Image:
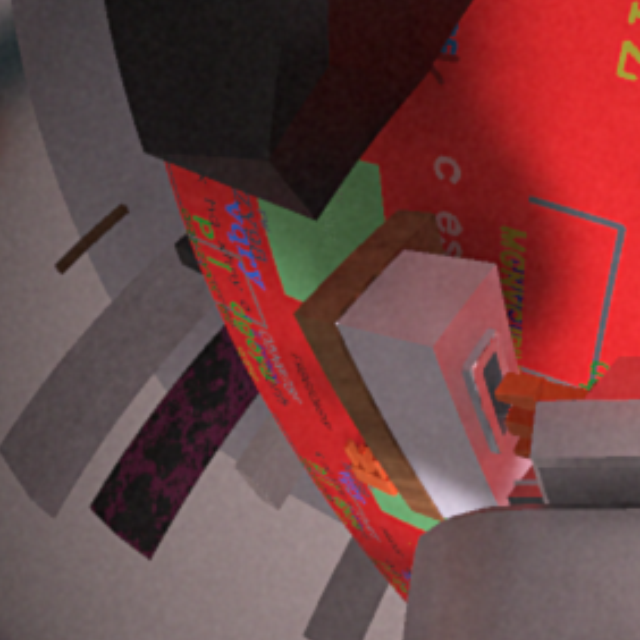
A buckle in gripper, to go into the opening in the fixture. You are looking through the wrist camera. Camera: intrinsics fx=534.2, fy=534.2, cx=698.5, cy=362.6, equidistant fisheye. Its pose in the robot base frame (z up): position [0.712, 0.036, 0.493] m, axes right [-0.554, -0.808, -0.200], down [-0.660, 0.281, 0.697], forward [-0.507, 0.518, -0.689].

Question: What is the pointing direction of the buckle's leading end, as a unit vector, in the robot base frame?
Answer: [0.63, 0.78, 0.00]
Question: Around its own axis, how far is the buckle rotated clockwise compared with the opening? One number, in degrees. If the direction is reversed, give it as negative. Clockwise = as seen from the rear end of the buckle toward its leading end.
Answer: 0.0
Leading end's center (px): (511, 415)
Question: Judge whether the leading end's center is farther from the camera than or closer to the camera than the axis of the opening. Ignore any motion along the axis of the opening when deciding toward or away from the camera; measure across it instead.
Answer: Closer
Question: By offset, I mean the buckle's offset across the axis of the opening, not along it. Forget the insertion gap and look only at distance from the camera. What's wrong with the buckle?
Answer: Too close to the camera.
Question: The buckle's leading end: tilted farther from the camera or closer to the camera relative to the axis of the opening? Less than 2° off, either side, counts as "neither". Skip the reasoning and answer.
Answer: neither
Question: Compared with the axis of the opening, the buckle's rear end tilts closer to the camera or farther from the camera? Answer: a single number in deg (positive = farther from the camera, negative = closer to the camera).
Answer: -0.2
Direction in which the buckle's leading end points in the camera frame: [-0.98, -0.20, 0.08]
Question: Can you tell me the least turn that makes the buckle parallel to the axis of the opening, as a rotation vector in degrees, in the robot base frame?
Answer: [0, 0, 0]
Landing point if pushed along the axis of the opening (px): (471, 405)
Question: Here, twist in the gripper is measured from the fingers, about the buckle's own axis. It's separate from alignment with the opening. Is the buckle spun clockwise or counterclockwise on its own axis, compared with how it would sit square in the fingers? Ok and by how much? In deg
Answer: 0.0°
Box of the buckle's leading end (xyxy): [494, 370, 525, 455]
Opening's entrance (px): (499, 396)
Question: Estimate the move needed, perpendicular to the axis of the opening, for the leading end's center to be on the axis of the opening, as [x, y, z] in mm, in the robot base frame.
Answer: [-7.2, 5.9, -11.1]
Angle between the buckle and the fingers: 72.8°
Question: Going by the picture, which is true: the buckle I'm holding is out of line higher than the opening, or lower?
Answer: lower
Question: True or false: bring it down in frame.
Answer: False
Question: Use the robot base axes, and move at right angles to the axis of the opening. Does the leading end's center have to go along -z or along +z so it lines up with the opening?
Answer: -z
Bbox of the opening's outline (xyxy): [481, 349, 514, 437]
